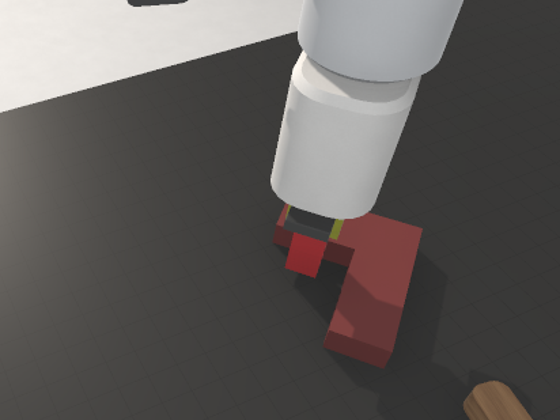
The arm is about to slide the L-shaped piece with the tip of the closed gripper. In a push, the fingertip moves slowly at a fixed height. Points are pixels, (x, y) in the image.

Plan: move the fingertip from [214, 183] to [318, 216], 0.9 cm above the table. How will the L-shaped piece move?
It slides, and turns clockwise by about 10° (seen from above).
